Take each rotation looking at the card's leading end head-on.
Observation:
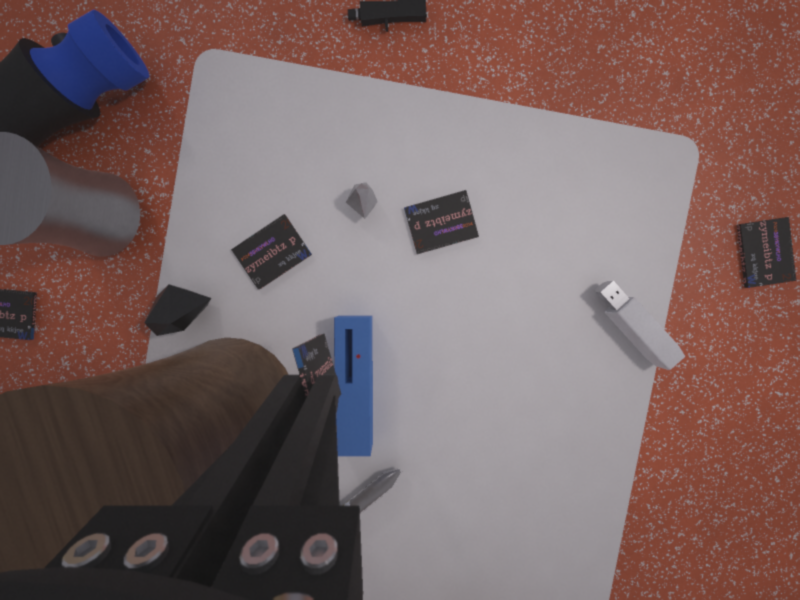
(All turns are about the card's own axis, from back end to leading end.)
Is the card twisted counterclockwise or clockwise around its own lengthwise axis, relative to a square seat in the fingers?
clockwise
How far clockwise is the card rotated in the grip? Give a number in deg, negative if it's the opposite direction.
15
